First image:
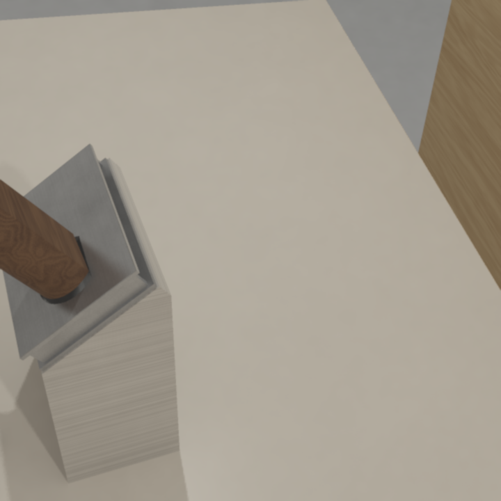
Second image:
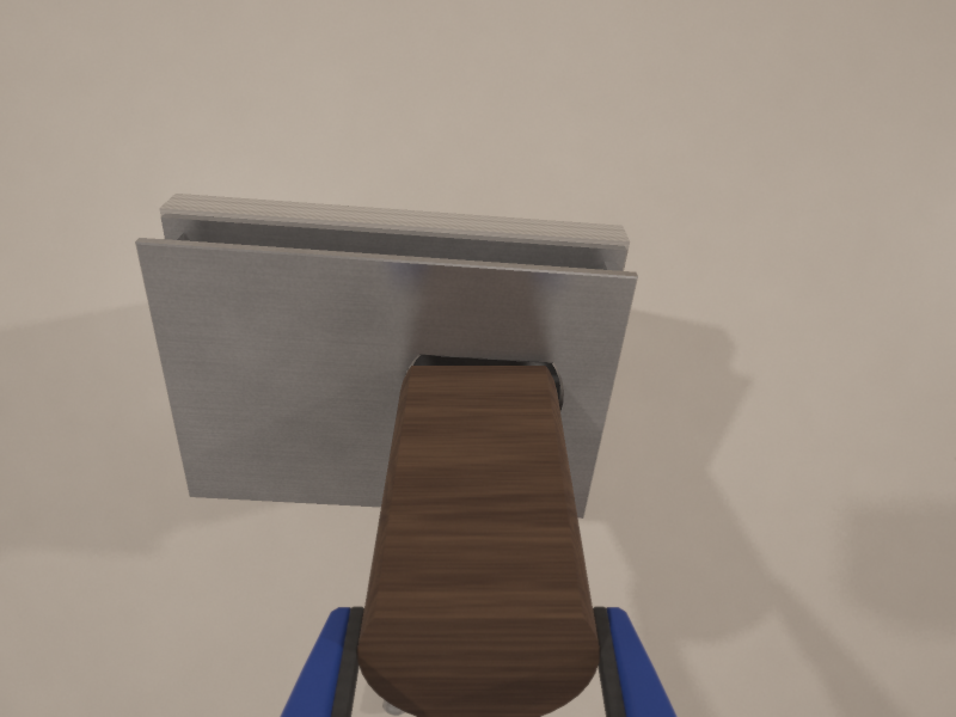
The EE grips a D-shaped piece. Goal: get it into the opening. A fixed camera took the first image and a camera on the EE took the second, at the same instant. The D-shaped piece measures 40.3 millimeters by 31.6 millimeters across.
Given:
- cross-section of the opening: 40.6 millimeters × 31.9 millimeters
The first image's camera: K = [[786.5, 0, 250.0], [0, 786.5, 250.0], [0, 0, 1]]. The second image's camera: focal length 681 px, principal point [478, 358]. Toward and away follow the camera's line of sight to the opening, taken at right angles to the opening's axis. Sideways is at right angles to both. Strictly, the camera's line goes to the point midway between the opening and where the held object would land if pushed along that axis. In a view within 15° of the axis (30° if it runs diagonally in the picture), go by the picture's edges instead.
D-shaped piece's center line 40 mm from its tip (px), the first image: [11, 228]
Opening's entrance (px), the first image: [68, 269]
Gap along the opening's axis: 2.6 mm
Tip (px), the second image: [478, 402]
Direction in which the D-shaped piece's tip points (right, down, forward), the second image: [0.00, -0.54, 0.84]
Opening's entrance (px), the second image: [482, 398]
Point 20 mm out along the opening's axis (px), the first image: [42, 251]
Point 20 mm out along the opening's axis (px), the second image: [483, 448]
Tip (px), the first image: [64, 265]
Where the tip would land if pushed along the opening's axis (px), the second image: [478, 396]
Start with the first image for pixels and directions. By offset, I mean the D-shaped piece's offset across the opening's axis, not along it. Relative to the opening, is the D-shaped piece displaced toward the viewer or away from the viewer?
Away from the viewer
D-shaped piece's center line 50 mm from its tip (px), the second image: [478, 557]
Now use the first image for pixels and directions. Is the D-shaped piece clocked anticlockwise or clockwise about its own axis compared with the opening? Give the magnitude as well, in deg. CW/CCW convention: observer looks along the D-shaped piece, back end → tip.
Anticlockwise, 4°
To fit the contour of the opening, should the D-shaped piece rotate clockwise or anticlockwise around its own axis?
Clockwise
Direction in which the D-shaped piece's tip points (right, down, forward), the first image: [0.50, 0.48, 0.72]
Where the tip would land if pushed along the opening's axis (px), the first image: [68, 267]
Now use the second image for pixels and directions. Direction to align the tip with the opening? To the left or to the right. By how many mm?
Right, 1.1 mm
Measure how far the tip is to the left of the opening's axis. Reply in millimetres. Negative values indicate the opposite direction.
+1.1
